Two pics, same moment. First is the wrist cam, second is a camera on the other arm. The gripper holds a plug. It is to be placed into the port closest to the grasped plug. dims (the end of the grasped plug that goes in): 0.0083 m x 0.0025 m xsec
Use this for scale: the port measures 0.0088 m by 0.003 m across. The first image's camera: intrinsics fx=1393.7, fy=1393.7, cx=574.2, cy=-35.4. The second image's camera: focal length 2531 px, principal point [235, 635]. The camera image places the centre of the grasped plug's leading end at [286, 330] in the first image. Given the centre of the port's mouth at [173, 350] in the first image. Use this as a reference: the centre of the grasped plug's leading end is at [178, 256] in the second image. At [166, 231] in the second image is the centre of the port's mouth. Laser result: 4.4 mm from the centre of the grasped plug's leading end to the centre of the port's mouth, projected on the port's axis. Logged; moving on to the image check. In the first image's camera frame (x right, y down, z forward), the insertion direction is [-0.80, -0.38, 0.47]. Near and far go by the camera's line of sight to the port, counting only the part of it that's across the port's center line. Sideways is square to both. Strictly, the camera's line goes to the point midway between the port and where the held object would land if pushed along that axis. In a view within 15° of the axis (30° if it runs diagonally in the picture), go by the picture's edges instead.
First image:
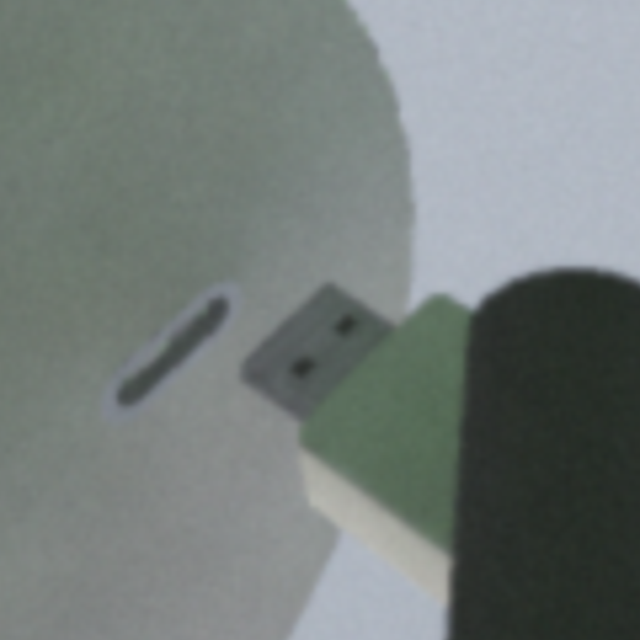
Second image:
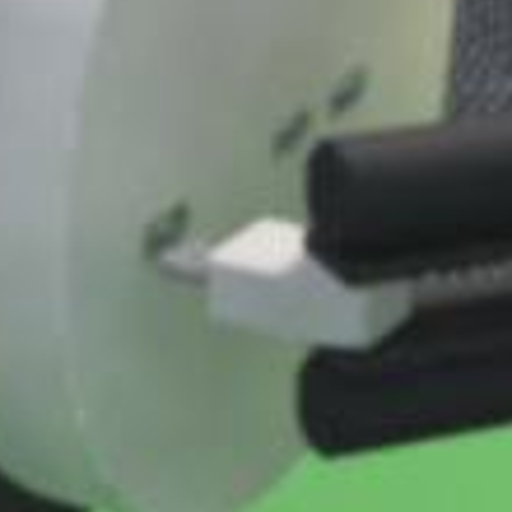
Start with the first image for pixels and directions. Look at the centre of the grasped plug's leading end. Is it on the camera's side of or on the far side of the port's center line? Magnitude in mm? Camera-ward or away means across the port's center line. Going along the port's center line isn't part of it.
far side, 2 mm

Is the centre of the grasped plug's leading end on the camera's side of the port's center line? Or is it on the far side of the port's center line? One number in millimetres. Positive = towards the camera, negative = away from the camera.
-2
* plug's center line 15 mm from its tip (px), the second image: [301, 284]
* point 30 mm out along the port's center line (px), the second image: [415, 291]
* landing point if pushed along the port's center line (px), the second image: [142, 247]
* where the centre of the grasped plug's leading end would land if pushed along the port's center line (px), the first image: [237, 294]

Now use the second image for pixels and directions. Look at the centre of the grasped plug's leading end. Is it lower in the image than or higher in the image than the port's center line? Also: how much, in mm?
lower, 2 mm

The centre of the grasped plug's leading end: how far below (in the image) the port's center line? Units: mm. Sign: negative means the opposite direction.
2
